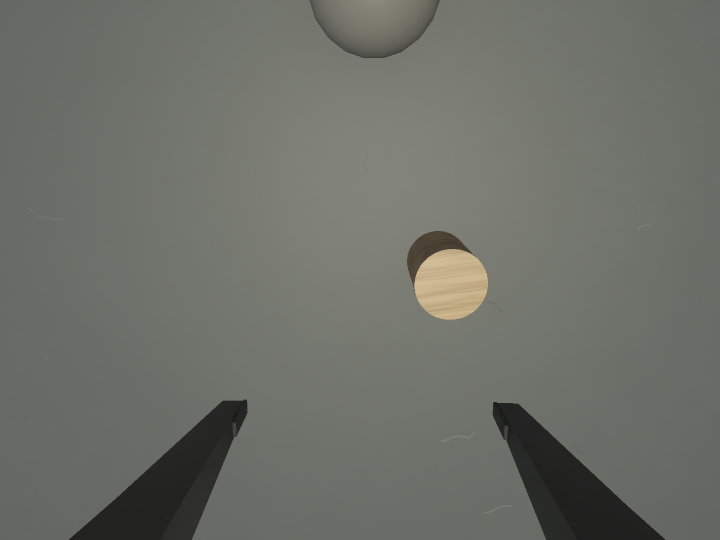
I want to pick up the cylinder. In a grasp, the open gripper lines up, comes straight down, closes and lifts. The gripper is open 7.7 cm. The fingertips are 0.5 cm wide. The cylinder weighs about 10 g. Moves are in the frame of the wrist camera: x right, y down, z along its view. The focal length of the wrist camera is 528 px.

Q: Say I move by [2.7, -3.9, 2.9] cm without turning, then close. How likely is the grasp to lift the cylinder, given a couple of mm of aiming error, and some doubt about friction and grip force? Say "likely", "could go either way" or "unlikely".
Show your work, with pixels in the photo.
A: Open fingertips: [336, 279] and [545, 280]
Their height above the table: 1.8 cm
Way in: clear.
The fingers overlap it by 2.0 cm from their tips.
Width at the pads: 2.3 cm
Once gripped, the pads press on it about 5° from head-on.
Weight: about 10 g
Center of mass: [443, 271], 0.3 cm horizontally from the middle of where it's gripped
The pads can hold that.
Answer: likely

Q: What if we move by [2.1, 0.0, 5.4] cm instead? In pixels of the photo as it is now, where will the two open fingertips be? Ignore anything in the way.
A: [326, 372] and [511, 374]

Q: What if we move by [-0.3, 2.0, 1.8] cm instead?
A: [248, 450] and [470, 452]
